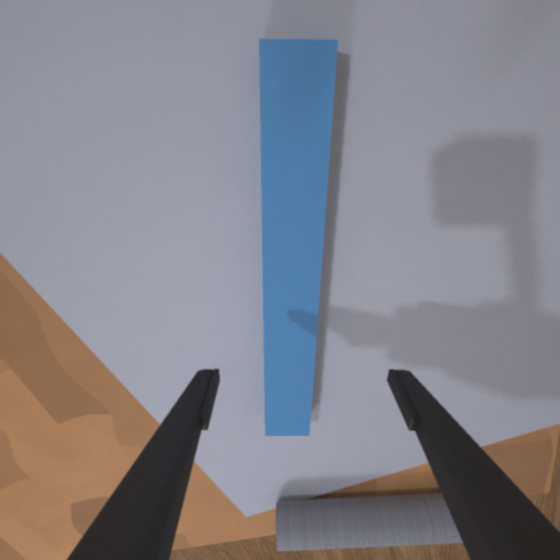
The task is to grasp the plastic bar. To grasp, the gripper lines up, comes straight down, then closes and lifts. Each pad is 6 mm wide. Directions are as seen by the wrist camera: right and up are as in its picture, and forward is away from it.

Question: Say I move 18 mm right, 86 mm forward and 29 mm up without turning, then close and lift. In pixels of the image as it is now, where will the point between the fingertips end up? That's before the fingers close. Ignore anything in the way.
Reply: (319, 294)

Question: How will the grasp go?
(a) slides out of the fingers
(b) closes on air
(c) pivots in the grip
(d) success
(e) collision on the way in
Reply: e
